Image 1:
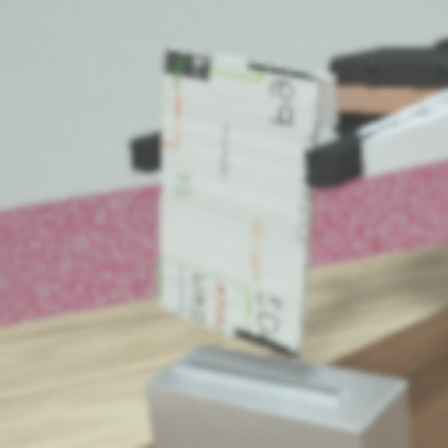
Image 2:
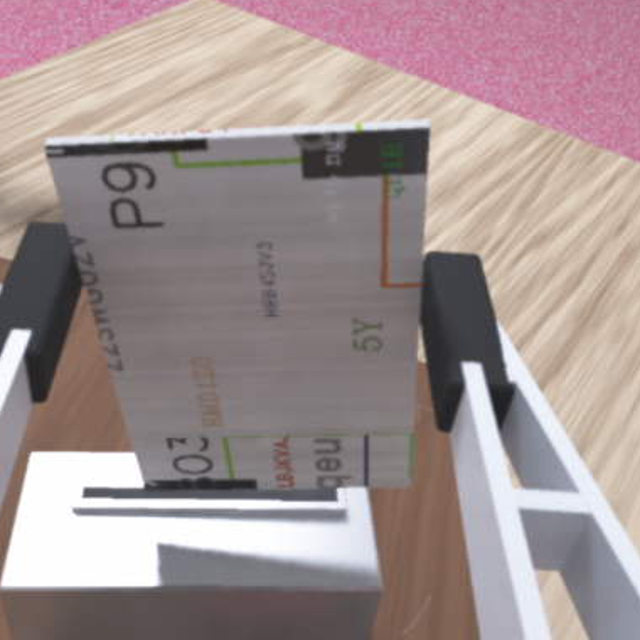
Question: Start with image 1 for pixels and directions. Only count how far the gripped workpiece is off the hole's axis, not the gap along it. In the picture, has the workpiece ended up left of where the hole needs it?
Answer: Yes
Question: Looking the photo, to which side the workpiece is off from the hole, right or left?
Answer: Left
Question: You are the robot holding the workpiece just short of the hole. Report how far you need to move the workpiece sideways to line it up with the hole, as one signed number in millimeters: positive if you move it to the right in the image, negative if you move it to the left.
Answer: +8.6 mm
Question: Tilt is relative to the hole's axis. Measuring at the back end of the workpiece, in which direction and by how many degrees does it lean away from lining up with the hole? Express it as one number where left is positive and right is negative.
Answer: -7°
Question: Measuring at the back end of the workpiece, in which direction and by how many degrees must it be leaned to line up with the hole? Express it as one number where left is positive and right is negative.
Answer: +7°
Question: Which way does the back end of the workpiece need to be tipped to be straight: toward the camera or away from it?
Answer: The back end needs to be tipped away from the camera.
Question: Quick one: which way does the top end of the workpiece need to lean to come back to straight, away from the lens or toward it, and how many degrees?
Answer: Away from the lens, 4°
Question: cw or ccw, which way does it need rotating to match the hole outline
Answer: ccw
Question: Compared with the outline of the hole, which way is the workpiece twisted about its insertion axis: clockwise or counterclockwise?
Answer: It's twisted clockwise.
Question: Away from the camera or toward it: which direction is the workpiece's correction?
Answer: Toward the camera.
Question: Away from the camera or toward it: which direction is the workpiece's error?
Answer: Away from the camera.
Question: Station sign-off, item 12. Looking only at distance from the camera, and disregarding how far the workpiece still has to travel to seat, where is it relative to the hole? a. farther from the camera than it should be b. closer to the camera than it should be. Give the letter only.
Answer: a
